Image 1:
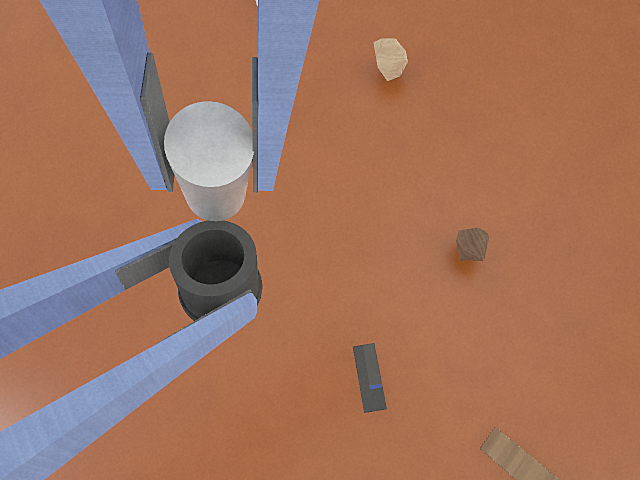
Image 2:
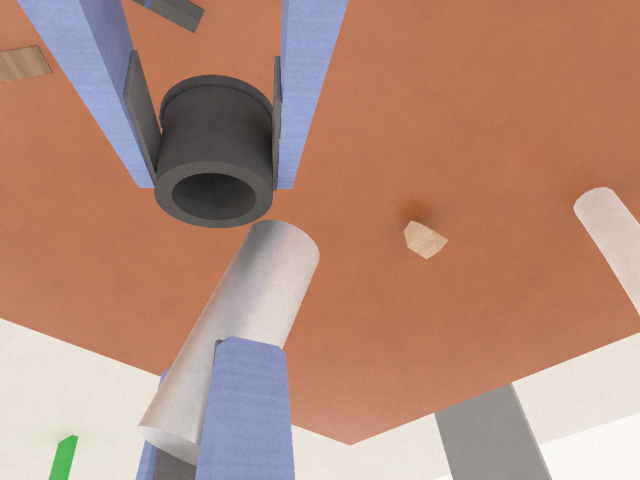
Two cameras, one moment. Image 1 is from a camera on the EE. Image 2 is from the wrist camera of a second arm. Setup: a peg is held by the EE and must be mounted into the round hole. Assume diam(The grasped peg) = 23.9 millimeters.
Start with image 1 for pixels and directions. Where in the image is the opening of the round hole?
(213, 256)

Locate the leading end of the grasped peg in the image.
(215, 192)

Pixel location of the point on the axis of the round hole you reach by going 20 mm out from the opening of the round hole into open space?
(206, 229)

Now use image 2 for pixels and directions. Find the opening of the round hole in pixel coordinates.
(214, 198)

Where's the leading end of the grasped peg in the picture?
(283, 246)

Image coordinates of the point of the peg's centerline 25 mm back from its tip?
(251, 312)

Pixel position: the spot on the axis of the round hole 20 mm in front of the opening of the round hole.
(211, 259)

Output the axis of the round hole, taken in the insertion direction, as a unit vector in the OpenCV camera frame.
[-0.06, -0.86, 0.51]

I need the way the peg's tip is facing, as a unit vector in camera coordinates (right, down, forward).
[0.32, -0.71, 0.62]

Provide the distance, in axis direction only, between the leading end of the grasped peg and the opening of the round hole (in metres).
0.0087

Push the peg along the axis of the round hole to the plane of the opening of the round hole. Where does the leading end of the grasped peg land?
(282, 223)

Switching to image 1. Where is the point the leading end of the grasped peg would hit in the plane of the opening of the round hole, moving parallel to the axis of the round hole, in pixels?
(217, 204)

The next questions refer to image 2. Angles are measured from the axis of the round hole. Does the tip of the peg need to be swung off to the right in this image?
No.

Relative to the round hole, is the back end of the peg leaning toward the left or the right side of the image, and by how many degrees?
Toward the left side, 23.2 degrees

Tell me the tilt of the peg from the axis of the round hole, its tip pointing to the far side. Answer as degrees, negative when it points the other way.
7.9

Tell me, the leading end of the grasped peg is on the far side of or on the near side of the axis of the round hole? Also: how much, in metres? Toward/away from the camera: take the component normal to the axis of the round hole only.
0.0134 m to the far side

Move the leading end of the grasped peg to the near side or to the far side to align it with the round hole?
Near side
